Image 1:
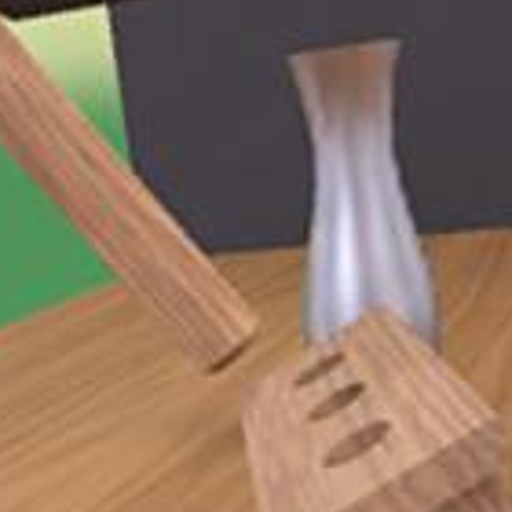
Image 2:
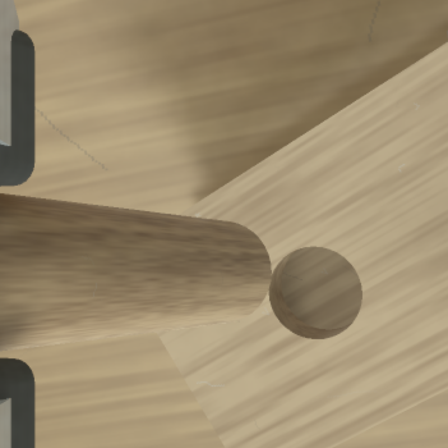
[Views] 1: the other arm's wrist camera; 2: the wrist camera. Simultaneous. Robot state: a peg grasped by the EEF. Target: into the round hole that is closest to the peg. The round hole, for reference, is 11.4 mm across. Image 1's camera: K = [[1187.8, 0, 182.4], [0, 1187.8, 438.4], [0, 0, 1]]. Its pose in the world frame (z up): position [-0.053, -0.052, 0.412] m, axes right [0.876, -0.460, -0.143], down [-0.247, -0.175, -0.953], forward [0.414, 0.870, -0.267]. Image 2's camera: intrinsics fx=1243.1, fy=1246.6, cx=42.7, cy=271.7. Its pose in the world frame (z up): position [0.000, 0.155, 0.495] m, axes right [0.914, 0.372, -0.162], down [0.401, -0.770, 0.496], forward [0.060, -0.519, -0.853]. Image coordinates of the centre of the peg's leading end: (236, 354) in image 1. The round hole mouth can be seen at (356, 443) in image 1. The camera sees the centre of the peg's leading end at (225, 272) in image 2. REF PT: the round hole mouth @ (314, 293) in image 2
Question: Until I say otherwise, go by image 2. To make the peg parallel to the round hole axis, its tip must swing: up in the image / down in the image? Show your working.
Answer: Tip at (225, 272)
30 mm back along its center line: (120, 272)
If it were straight, that would be at (126, 323)
The difference has a component of 50.2 px up in the image
At about 11.47 px/mm, that's 50.2 / 11.47 = 4.4 mm
Its back end leans asin(4.4 / 30) = 8° that way, so its tip points down in the image
Answer: Up
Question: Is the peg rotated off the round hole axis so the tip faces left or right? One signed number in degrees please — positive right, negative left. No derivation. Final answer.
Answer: +1
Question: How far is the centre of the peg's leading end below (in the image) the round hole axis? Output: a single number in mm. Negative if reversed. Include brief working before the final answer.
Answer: Tip at (225, 272), round hole at (314, 293)
Gap along the axis ≈ 20.9 mm
Pushed straight in, it lands at (274, 247)
Its miss has a component of 43.3 px up in the image
Scale that way ≈ 8.1 px/mm
Offset = 43.3 / 8.1 = 5.3 mm
Answer: -5.3
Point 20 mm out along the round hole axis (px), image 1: (283, 330)
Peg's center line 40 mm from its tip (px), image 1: (46, 134)
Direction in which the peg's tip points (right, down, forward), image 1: [0.66, 0.74, 0.14]
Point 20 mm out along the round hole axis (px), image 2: (273, 323)
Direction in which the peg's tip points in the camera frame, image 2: [0.43, 0.00, 0.90]
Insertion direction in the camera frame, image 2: [0.42, -0.15, 0.90]
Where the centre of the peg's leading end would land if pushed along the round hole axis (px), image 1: (314, 472)
